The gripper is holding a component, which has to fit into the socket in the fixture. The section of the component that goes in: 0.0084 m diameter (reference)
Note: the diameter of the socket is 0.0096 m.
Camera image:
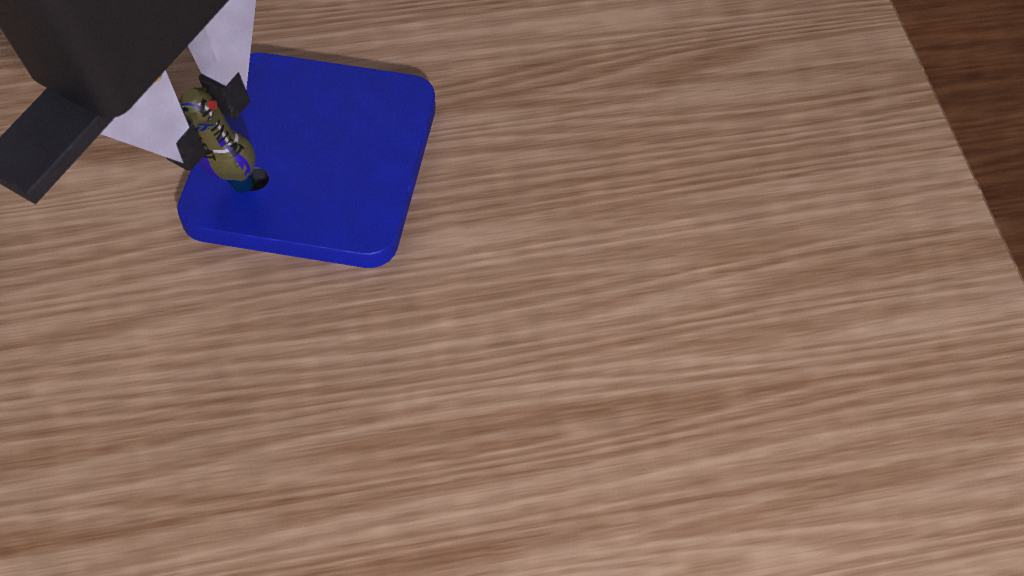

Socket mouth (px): (254, 179)
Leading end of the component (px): (243, 183)
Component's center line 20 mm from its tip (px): (222, 148)
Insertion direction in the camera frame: [-0.01, 0.53, 0.85]
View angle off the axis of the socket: 38°
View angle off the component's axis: 42°
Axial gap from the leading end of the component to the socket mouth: 0.8 mm
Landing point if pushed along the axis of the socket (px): (243, 185)
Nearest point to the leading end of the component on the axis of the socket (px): (254, 177)
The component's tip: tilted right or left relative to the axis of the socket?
Right
